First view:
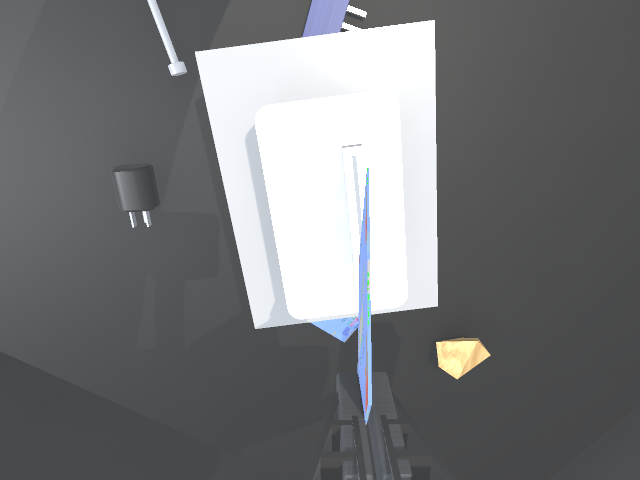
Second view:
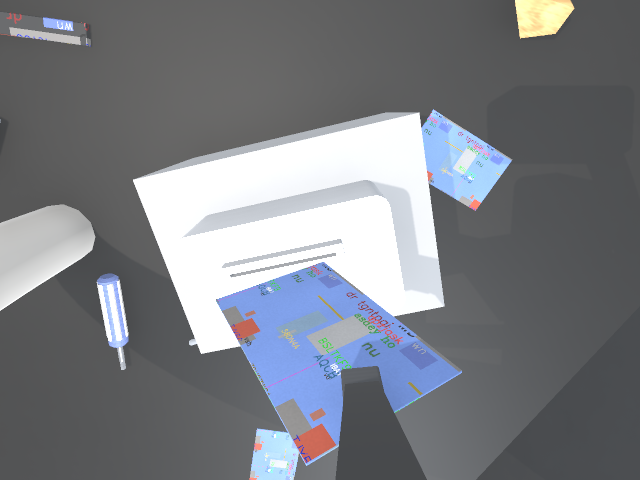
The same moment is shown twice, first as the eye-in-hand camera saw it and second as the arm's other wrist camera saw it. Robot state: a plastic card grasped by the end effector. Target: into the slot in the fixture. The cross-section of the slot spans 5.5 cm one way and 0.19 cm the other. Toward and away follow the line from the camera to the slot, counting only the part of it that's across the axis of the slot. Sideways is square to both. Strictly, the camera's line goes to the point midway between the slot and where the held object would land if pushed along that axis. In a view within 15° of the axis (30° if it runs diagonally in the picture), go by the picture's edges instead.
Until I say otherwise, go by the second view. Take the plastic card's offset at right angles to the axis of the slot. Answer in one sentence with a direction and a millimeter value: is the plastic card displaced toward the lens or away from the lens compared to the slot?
It is displaced 1.5 mm away from the lens.

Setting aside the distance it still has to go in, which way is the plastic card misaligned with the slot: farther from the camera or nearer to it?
Farther

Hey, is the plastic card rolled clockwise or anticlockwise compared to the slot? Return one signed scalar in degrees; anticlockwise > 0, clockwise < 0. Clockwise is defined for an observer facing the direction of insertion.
-6

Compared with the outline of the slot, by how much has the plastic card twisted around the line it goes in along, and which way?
Clockwise, 6°.

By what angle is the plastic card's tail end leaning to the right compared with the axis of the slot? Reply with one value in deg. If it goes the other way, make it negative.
29

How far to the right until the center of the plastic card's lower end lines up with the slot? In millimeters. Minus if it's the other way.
2.7

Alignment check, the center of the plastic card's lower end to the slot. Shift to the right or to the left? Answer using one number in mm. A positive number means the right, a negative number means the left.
2.7
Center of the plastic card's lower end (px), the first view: [363, 217]
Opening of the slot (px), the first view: [359, 213]
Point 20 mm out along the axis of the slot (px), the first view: [365, 227]
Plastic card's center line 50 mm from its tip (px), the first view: [363, 320]
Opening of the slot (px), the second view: [282, 265]
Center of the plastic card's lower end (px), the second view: [272, 279]
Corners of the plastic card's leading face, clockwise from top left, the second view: [218, 298], [320, 262], [320, 263], [218, 299]
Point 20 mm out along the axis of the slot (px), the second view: [278, 282]
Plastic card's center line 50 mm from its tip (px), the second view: [327, 340]
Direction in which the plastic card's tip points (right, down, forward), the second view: [-0.49, -0.34, 0.80]
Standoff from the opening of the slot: 15.7 mm
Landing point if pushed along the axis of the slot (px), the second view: [276, 266]
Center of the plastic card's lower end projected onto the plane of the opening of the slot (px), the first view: [358, 207]

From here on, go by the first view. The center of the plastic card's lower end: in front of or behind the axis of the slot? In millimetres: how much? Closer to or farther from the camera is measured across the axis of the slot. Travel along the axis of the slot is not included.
In front, 2.9 mm

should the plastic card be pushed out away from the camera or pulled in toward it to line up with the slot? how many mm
pushed out away from the camera, 2.9 mm
